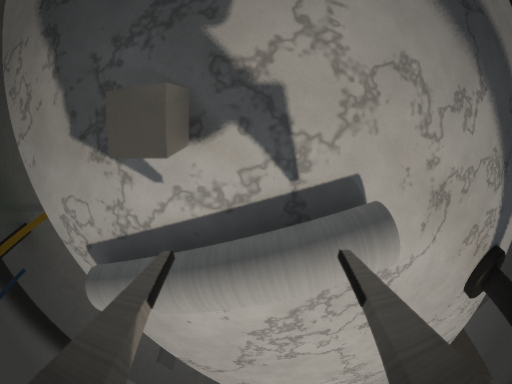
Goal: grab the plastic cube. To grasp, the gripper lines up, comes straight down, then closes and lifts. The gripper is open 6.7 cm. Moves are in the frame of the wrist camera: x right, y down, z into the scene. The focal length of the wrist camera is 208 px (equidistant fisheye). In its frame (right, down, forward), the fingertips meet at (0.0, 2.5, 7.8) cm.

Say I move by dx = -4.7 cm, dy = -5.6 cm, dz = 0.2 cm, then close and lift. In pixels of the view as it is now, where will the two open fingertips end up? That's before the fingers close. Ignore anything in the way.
(95, 131) and (222, 115)

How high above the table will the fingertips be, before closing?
1.8 cm

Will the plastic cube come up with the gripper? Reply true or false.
true

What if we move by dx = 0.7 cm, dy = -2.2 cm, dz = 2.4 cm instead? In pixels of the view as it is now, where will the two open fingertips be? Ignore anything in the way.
(203, 199) and (334, 198)

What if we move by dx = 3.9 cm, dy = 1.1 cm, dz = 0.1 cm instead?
(270, 280) and (404, 264)
